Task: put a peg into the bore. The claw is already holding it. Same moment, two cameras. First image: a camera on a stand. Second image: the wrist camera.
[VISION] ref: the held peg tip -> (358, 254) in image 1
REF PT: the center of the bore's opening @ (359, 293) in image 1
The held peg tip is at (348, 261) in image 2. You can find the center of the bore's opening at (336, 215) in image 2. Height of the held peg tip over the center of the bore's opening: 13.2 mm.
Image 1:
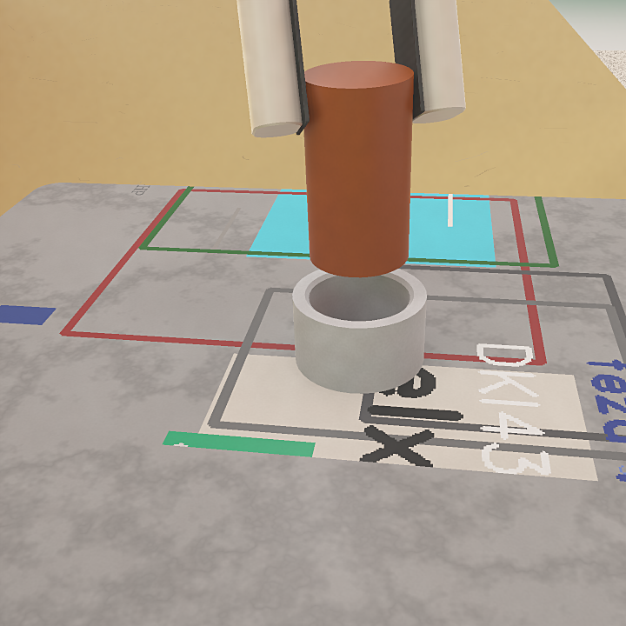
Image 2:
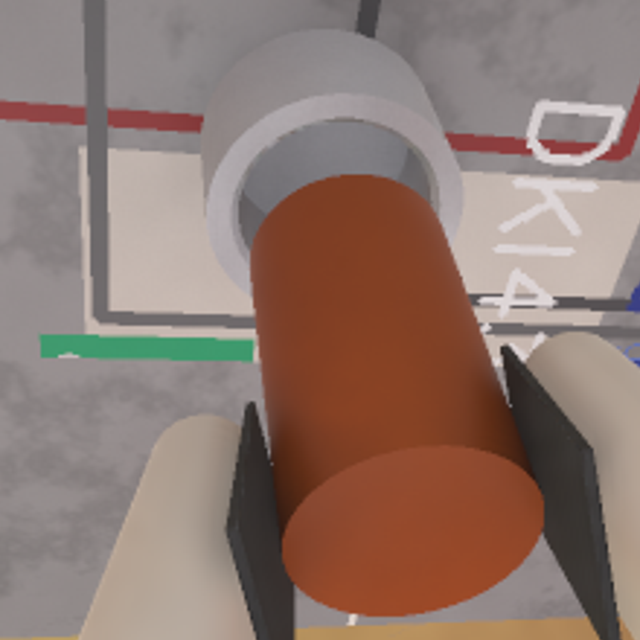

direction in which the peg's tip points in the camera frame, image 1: [0.04, 0.86, 0.51]
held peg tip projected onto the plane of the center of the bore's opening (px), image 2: (336, 214)
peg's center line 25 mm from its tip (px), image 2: (374, 371)
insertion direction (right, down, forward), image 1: [0.03, 0.86, 0.51]
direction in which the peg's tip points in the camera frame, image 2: [-0.14, -0.69, 0.71]
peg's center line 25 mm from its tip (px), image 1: (358, 175)
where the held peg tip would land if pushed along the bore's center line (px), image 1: (359, 292)
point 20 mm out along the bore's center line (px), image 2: (355, 290)
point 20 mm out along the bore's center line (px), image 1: (359, 233)
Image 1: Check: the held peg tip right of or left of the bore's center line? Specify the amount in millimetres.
left, 0.1 mm
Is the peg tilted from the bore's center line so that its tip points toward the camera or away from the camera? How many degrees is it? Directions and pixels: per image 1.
0 deg
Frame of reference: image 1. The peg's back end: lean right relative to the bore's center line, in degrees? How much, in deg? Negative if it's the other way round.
0
